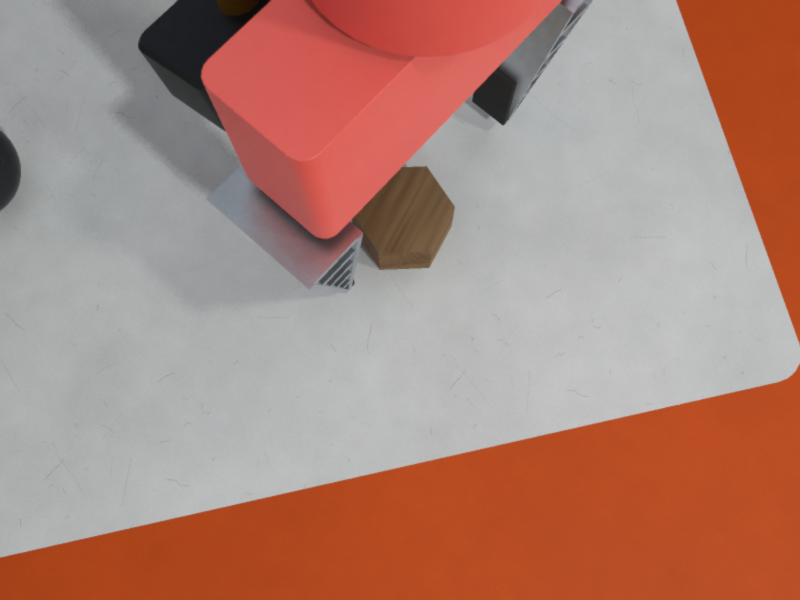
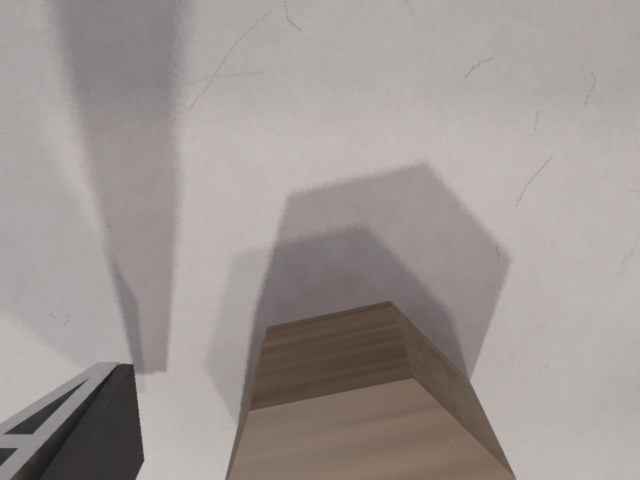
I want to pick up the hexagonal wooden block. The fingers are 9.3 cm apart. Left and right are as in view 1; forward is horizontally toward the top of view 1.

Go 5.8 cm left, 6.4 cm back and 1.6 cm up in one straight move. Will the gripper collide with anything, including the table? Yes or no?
Yes
